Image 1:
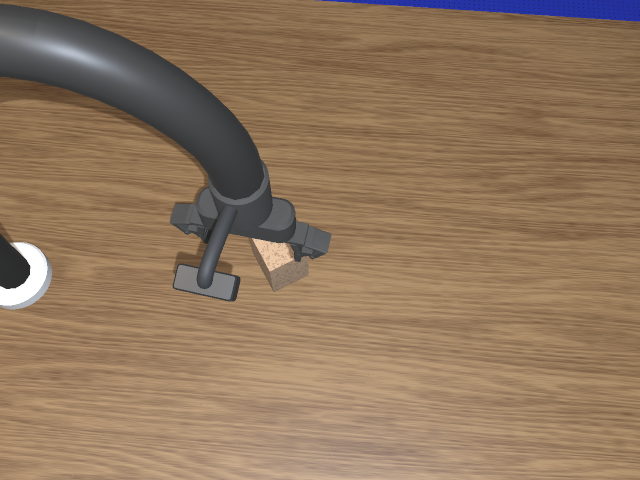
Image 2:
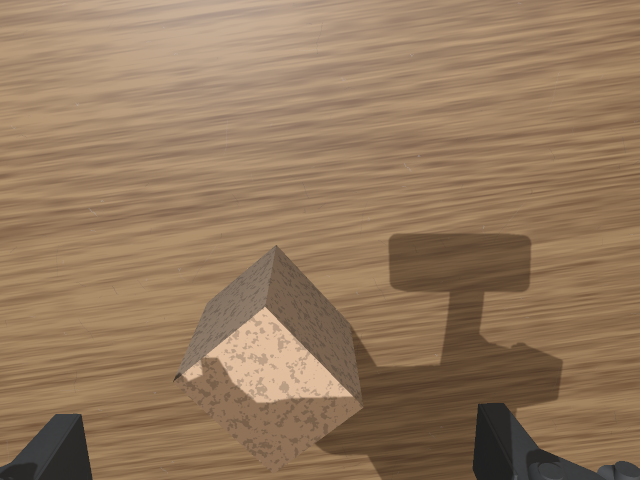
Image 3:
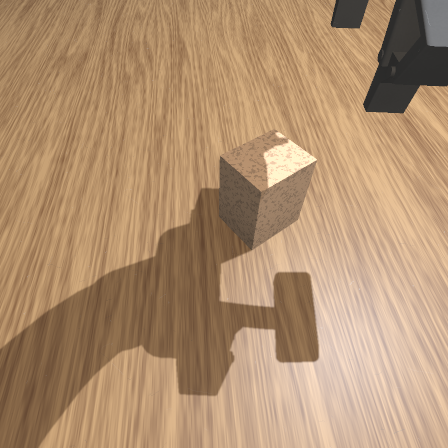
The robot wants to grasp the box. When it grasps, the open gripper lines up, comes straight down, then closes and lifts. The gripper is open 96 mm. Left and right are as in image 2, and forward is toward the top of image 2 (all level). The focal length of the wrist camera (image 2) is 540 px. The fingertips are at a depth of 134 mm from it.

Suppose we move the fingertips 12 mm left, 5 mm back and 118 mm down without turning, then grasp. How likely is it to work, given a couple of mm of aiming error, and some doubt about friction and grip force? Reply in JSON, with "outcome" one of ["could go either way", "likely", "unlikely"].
{"outcome": "unlikely"}

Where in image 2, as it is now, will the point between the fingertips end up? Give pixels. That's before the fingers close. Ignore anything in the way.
(267, 283)

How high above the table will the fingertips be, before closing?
51 mm

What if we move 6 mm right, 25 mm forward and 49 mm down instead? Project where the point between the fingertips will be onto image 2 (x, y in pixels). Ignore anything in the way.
(305, 275)
